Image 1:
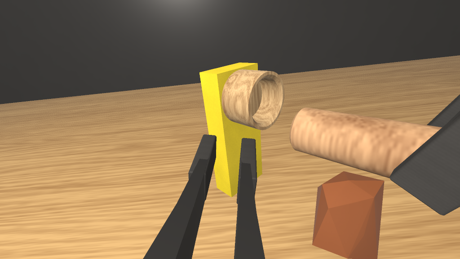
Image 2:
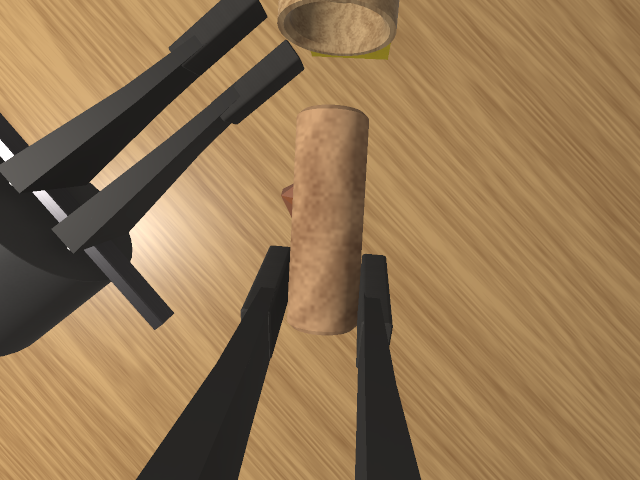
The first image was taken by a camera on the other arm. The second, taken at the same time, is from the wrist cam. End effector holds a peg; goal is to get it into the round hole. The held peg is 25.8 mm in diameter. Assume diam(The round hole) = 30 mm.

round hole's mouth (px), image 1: [267, 101]
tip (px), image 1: [299, 128]
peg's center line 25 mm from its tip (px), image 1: [344, 138]
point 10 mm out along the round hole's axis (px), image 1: [281, 104]
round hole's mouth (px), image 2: [336, 31]
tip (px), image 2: [333, 114]
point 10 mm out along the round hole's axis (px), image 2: [333, 63]
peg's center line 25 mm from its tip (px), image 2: [329, 184]
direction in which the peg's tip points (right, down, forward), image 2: [0.05, -1.00, -0.05]
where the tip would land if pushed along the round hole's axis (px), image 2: [338, 49]
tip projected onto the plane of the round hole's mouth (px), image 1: [268, 120]
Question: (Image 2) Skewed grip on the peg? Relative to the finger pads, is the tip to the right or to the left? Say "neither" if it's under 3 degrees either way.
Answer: neither
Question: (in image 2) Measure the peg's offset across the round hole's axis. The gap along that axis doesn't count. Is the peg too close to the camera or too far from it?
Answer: Too far
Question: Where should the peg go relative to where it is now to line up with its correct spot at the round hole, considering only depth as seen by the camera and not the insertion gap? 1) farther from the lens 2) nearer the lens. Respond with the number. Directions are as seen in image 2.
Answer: 2
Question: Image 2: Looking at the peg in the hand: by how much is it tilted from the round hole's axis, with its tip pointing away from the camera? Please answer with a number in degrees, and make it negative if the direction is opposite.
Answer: 1
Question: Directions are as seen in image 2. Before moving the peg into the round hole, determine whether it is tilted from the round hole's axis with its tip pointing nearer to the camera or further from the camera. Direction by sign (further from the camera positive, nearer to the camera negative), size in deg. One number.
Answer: 1
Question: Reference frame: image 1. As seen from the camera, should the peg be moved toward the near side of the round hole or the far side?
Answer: near
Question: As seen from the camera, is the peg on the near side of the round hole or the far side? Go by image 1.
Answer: far
